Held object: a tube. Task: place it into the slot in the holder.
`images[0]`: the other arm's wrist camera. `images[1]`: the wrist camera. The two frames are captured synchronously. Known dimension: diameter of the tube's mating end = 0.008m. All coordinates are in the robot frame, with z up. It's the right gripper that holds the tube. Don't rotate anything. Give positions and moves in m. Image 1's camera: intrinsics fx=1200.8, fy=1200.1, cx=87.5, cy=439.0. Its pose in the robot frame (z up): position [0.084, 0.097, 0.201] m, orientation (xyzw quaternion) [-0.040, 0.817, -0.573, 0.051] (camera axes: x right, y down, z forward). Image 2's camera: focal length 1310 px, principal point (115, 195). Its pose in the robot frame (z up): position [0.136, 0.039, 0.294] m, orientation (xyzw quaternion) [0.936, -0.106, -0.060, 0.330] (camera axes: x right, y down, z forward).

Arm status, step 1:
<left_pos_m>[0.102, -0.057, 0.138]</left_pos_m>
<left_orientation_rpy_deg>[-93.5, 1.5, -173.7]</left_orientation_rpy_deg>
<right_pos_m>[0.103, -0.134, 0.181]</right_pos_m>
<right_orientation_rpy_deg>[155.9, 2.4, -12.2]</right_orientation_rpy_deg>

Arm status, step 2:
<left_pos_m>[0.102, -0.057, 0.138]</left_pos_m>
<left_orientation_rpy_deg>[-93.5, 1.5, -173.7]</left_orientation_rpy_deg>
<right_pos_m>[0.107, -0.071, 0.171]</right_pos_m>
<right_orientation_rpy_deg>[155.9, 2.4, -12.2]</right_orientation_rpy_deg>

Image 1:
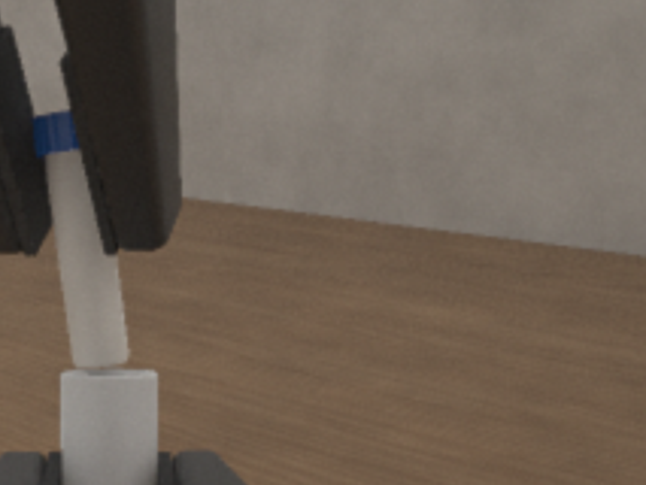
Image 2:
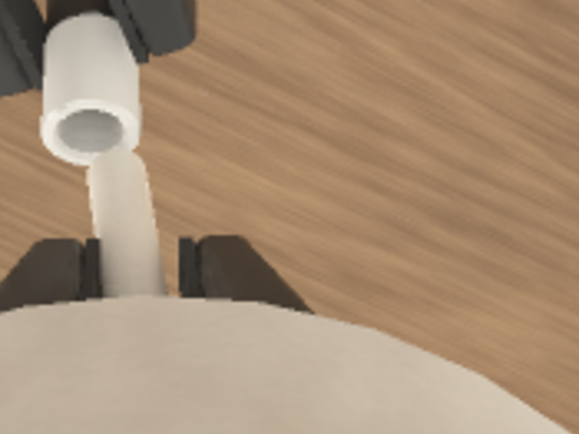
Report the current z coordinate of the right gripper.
0.171
